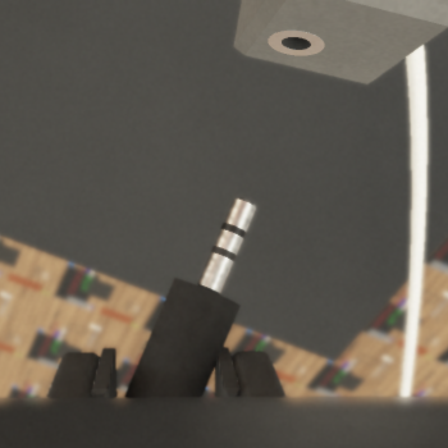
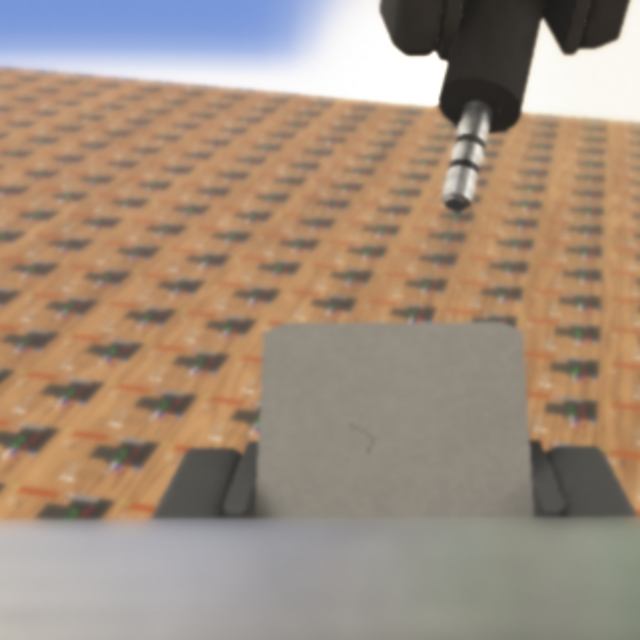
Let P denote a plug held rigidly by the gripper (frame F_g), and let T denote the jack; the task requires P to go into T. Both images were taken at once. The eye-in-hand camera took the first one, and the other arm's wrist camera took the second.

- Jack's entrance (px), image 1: (296, 43)
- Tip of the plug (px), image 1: (246, 200)
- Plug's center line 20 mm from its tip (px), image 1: (190, 331)
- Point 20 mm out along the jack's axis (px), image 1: (272, 185)
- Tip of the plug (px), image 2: (455, 205)
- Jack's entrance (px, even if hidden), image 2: (439, 378)
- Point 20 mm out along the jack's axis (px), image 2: (435, 206)
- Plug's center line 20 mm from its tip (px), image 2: (488, 67)
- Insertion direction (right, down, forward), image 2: [0.00, 0.92, -0.39]
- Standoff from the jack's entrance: 22 mm
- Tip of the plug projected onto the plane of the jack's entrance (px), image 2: (461, 389)
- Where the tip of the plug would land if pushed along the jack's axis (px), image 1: (271, 48)
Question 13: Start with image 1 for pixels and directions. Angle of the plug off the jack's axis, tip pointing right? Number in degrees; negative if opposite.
13
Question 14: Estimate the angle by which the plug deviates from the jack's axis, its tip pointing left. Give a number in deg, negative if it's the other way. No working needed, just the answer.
-13
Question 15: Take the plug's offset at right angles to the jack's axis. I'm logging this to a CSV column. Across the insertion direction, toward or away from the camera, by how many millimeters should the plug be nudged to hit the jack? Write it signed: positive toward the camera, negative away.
3
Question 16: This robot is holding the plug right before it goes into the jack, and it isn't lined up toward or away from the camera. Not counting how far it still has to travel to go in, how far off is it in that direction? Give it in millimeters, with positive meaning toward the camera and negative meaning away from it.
-3 mm
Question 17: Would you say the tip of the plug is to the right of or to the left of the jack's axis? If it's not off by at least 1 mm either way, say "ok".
Left
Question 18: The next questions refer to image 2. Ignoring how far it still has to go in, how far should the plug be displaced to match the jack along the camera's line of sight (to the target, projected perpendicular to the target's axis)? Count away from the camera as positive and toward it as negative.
-4 mm
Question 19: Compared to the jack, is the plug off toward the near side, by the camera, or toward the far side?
Toward the far side, 4 mm.
